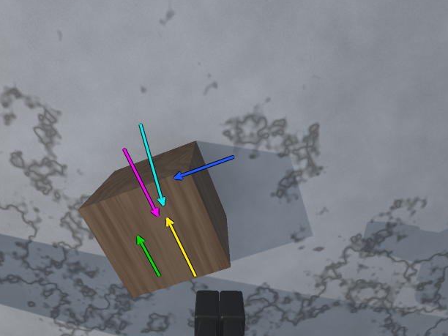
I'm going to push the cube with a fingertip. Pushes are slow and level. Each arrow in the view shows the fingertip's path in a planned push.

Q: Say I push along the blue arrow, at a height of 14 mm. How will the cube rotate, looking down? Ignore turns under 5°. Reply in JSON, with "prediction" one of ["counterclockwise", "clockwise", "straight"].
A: {"prediction": "counterclockwise"}
